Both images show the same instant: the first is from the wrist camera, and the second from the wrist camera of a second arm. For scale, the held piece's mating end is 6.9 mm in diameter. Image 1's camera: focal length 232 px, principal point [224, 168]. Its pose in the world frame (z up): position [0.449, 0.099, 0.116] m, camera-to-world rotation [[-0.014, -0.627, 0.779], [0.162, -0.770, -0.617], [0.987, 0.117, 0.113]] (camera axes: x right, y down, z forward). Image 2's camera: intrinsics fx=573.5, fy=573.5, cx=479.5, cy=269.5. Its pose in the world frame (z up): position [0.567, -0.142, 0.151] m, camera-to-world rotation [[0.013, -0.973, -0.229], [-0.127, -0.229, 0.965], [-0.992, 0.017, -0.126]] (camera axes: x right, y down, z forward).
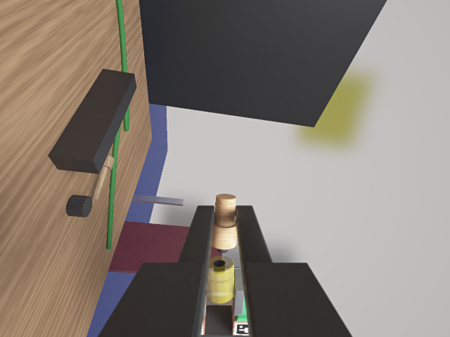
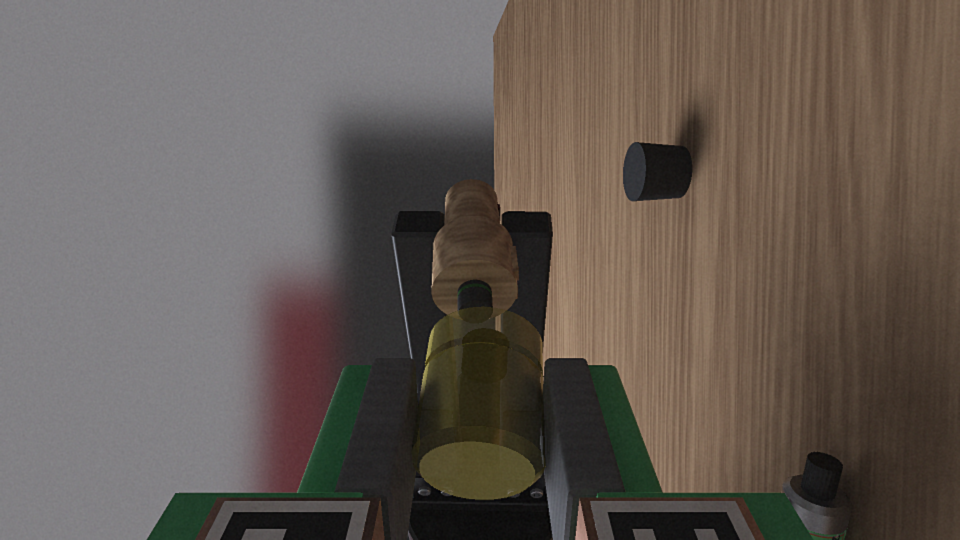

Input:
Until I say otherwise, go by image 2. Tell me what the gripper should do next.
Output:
Tilt the held piece's rear end 5° right, pivoting on its tip. Move the held piece 2.4 mm right and 4.4 mm toward the camera. Then push it straight in.
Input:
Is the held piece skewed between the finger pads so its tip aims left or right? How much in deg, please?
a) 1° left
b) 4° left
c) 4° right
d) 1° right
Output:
c
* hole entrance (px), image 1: [219, 263]
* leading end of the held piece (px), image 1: [222, 250]
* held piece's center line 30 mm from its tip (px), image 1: [225, 206]
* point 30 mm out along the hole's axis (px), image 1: [217, 221]
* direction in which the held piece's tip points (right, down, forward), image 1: [-0.06, 0.98, 0.16]
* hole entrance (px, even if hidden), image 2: [485, 344]
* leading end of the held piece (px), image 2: [475, 312]
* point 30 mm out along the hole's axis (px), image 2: [493, 235]
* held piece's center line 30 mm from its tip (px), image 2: [472, 218]
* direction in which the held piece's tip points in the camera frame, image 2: [0.03, 0.68, -0.74]
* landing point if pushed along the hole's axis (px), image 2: [471, 358]
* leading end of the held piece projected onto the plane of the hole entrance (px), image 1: [223, 266]
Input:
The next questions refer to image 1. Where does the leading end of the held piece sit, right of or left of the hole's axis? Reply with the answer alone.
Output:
right
